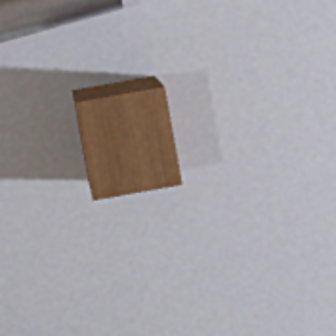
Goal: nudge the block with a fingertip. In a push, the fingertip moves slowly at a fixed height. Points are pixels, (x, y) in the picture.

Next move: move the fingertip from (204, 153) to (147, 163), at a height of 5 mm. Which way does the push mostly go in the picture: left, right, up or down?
left

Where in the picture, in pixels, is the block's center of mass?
(124, 135)

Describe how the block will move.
It slides, and turns clockwise by about 20° (seen from above).
